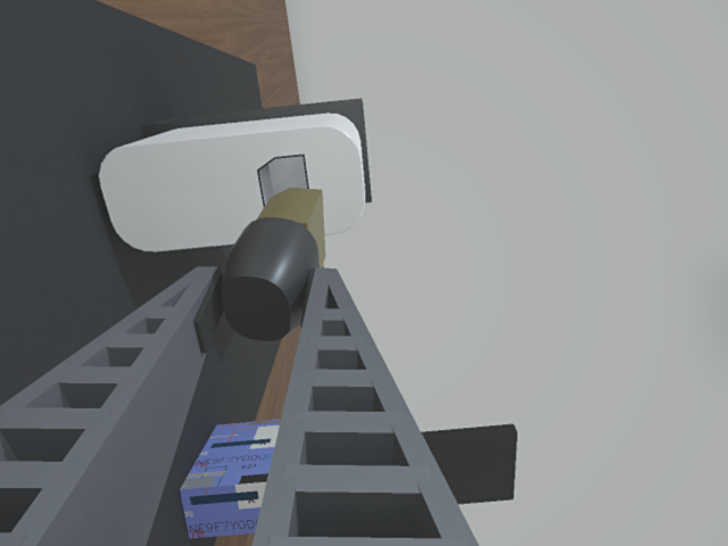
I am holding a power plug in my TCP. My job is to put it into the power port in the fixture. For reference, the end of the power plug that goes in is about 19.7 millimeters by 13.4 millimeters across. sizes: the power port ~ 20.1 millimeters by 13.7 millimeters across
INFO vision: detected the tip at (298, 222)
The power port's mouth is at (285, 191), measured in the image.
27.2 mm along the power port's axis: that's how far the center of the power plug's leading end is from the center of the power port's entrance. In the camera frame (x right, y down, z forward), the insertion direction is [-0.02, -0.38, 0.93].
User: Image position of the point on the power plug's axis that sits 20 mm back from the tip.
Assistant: (277, 266)
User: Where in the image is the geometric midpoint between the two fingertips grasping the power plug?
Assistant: (268, 283)
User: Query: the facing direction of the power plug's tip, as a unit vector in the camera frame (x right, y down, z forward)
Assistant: [0.13, -0.58, 0.81]
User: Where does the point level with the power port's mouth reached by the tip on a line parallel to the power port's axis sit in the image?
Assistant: (308, 197)
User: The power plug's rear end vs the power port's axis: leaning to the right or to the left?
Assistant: Left
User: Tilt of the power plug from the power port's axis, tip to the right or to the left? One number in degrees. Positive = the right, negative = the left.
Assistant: 9
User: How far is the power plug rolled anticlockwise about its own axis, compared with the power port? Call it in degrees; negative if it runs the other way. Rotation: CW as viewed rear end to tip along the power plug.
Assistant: -7
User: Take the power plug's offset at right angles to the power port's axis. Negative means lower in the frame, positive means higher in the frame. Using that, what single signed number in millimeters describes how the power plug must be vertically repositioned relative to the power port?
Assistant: +1.9 mm
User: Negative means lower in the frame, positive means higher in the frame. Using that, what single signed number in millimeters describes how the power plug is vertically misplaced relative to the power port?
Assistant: -1.9 mm
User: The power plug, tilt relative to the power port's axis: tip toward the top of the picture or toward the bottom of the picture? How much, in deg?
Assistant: 13° up
